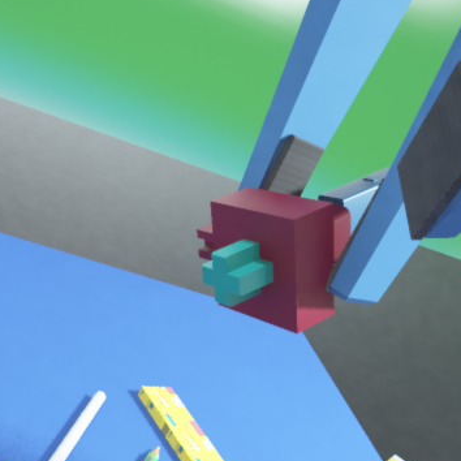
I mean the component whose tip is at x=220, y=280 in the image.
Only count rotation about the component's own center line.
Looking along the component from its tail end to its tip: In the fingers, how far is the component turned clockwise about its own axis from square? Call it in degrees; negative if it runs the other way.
16
